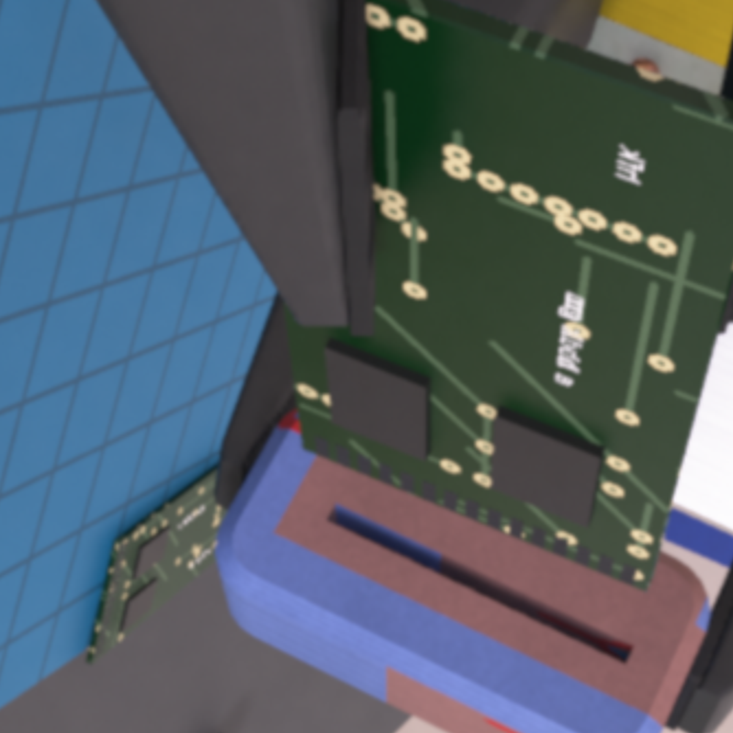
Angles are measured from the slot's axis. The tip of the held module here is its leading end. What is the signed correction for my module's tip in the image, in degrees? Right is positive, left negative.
-2°
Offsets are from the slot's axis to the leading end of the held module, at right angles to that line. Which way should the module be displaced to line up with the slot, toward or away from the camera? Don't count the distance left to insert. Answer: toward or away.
away
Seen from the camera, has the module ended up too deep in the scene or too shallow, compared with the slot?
Too shallow
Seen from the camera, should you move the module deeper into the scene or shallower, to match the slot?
Deeper
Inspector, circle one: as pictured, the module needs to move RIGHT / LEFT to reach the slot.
Right
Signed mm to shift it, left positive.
-1.2 mm
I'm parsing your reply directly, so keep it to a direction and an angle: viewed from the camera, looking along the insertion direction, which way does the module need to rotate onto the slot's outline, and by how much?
clockwise 2°
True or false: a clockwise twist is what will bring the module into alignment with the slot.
True
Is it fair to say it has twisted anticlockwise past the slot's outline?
Yes
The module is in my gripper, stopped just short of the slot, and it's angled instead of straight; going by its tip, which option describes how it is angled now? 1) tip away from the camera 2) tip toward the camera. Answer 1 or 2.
2
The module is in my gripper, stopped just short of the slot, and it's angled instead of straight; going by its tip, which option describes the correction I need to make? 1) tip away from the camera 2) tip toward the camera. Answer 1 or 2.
1
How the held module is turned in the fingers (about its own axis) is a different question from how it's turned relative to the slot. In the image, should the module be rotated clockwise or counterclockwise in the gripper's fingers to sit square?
counterclockwise
